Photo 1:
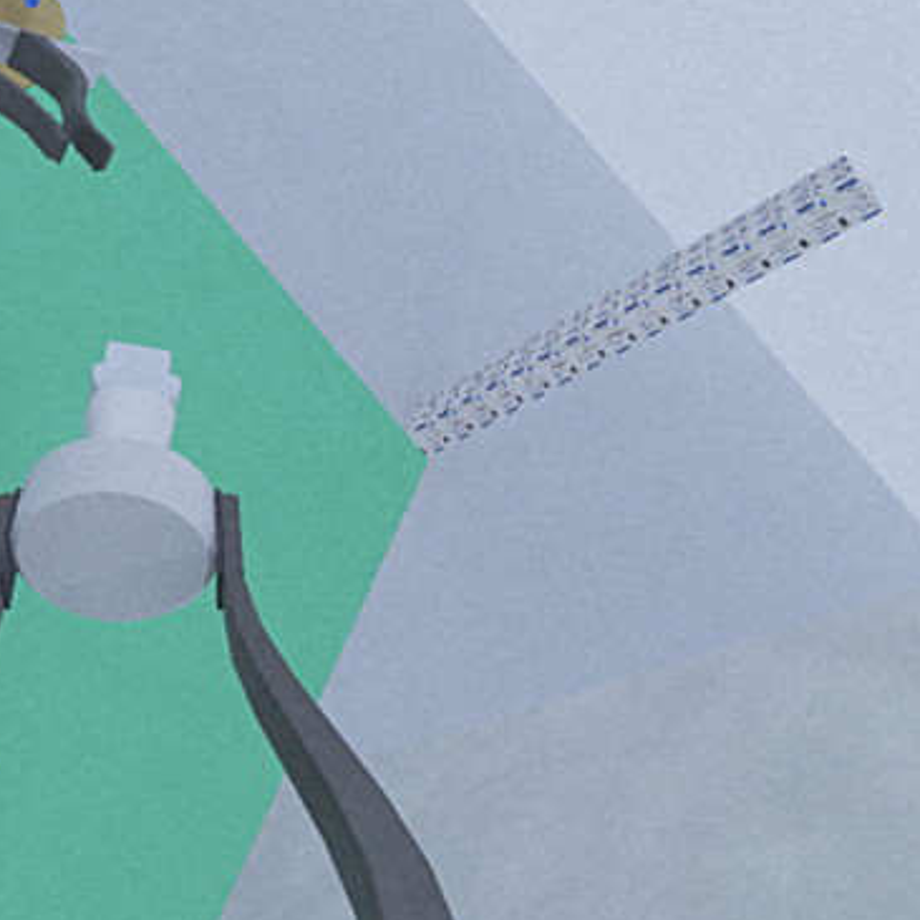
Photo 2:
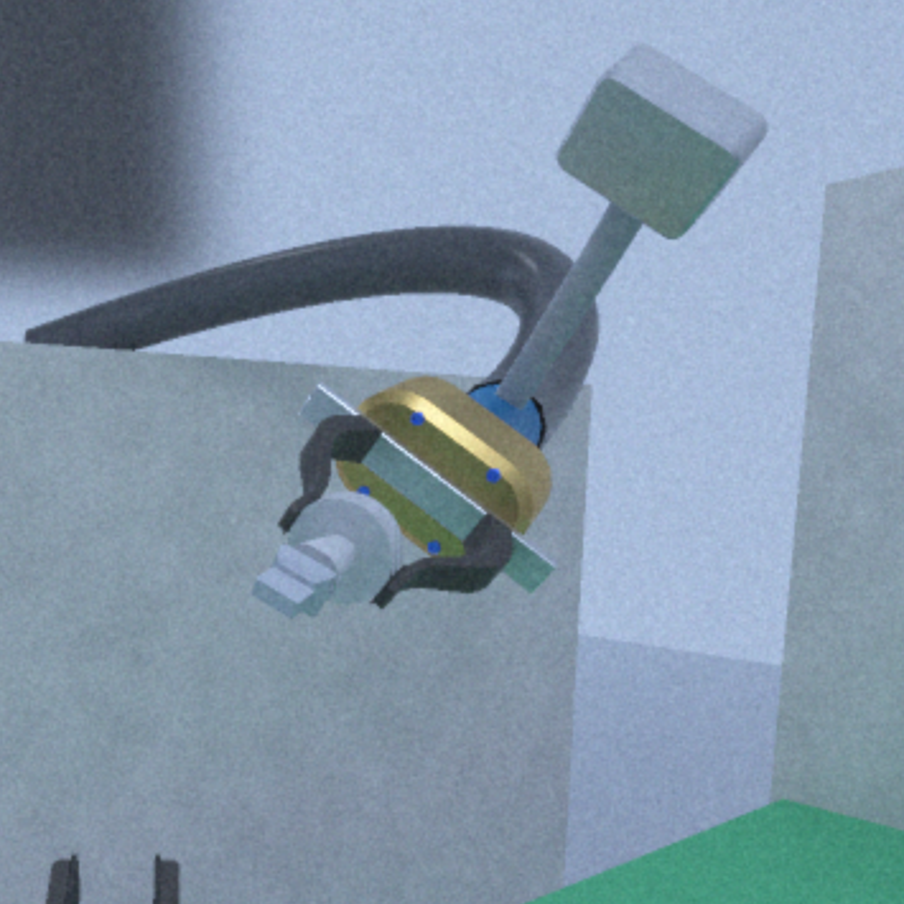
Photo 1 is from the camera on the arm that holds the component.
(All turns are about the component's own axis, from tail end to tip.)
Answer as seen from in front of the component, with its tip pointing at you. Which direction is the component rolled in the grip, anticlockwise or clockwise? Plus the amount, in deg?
Anticlockwise, 11°

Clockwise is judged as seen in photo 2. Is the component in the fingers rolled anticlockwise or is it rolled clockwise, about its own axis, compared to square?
Anticlockwise

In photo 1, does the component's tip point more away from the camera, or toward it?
Away

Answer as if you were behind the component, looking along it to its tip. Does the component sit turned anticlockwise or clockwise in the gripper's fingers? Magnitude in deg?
Clockwise, 11°

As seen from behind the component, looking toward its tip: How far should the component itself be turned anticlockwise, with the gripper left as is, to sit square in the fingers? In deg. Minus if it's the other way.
11
